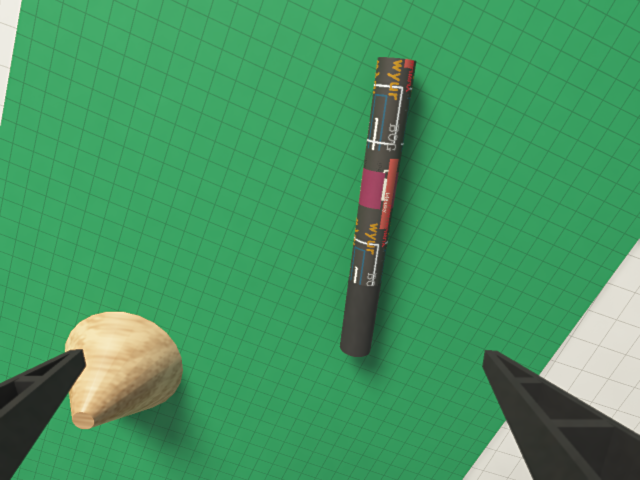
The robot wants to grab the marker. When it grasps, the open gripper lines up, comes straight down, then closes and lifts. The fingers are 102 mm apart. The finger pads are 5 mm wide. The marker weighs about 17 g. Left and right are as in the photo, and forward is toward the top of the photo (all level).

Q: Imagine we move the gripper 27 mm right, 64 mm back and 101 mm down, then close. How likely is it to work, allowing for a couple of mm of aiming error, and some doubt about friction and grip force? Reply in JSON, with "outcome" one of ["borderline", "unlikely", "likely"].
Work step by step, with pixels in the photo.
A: Open fingertips: [258, 345] and [450, 346]
Their height above the table: 6 mm
Way in: clear.
The fingers overlap it by 10 mm from their tips.
Width at the pads: 16 mm
Once gripped, the pads press on it head-on.
Weight: about 17 g
Center of mass: [373, 221], 69 mm horizontally from the middle of where it's gripped
The pads can hold that.
Answer: {"outcome": "likely"}
